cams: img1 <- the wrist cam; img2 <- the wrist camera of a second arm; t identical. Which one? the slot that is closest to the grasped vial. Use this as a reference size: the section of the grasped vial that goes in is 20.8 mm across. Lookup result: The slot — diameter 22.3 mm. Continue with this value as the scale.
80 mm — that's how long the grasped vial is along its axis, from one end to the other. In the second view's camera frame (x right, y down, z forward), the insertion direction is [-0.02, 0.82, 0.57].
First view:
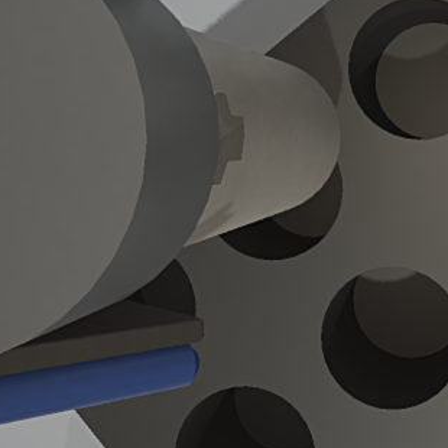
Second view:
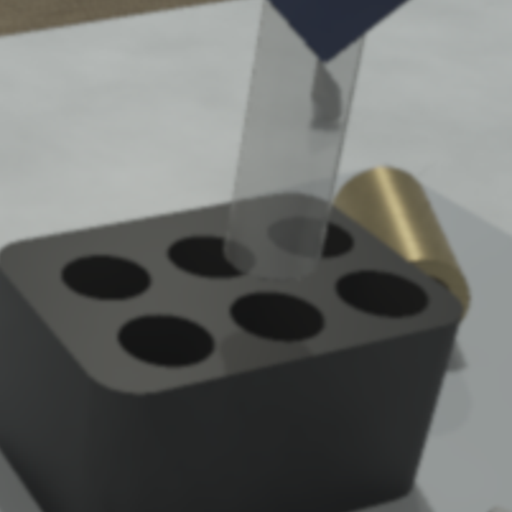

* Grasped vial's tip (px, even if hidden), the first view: (266, 136)
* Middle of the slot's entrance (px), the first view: (271, 189)
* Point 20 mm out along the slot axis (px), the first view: (238, 197)
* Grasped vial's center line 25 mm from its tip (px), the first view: (212, 136)
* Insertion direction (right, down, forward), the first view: [0.04, 0.00, 1.00]
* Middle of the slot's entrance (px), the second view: (277, 316)
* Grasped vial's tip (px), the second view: (270, 259)
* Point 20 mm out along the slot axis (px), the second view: (291, 241)
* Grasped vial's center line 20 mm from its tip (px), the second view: (285, 178)
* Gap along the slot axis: 19 mm
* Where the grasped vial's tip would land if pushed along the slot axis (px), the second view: (257, 331)
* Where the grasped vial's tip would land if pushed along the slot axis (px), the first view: (294, 136)

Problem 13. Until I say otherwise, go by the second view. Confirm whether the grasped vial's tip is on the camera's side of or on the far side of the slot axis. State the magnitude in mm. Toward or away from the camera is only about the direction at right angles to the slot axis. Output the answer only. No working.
8 mm to the camera's side

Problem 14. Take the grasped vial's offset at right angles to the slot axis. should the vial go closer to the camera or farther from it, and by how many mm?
farther from the camera, 8 mm

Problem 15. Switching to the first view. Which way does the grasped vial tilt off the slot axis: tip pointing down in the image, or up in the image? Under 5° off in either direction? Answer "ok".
ok
